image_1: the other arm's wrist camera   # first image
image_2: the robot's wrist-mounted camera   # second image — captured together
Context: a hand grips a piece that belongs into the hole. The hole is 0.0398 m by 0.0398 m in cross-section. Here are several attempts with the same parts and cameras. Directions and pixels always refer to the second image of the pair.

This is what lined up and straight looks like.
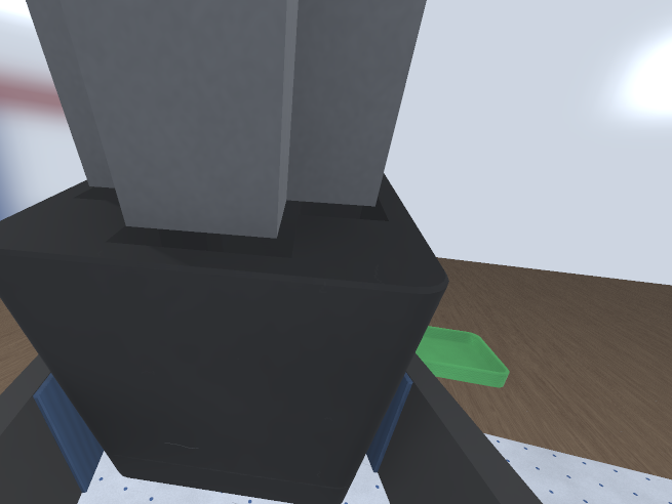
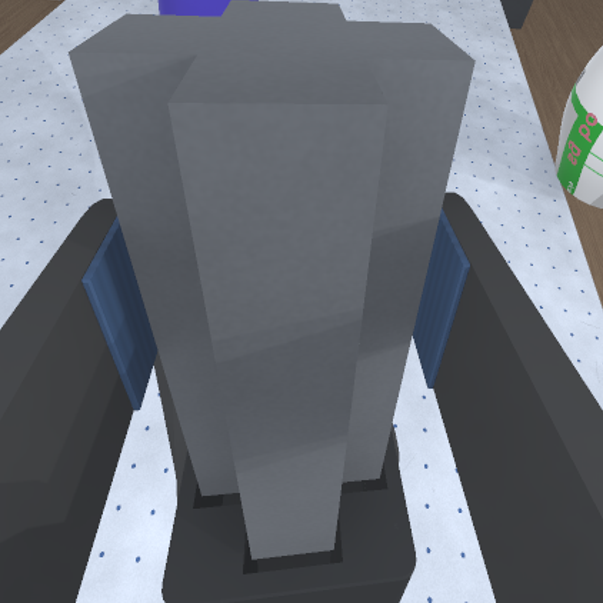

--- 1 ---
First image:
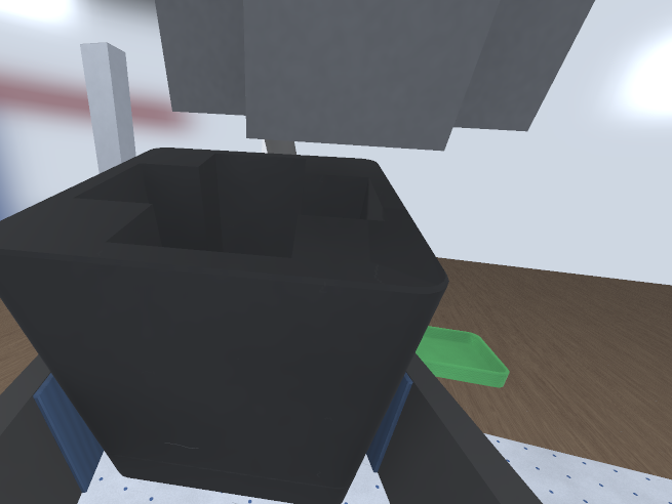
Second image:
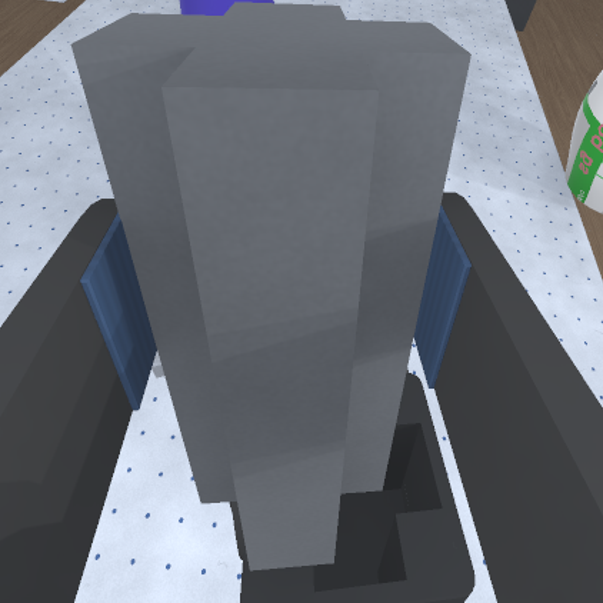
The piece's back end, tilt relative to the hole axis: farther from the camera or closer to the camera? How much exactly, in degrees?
farther, 2°
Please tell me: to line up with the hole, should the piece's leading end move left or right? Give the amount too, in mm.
right, 12.6 mm
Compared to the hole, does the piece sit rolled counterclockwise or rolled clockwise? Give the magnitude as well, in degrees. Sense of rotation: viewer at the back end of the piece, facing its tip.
clockwise, 1°
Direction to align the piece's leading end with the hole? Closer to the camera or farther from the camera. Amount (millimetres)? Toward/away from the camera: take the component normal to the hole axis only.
farther, 1.9 mm
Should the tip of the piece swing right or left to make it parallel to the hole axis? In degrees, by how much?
left, 1°
